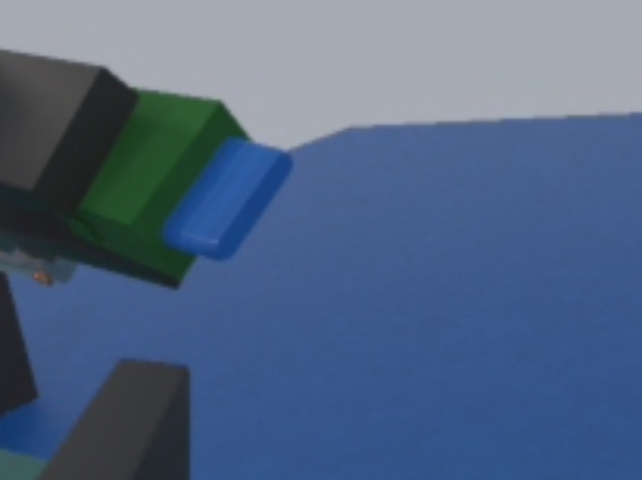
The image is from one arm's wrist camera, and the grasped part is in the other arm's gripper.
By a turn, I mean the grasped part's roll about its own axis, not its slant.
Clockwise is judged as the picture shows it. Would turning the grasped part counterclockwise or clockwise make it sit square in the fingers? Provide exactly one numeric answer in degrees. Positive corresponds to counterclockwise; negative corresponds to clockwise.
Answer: 9
